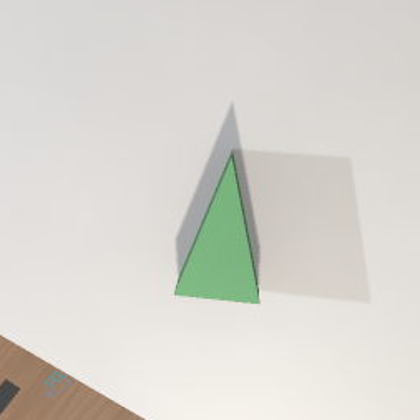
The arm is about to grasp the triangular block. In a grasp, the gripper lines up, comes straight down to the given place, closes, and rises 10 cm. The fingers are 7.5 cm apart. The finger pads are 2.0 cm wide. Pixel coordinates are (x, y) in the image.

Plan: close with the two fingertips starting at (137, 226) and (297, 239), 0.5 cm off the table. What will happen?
It's held firmly, and lifts cleanly.
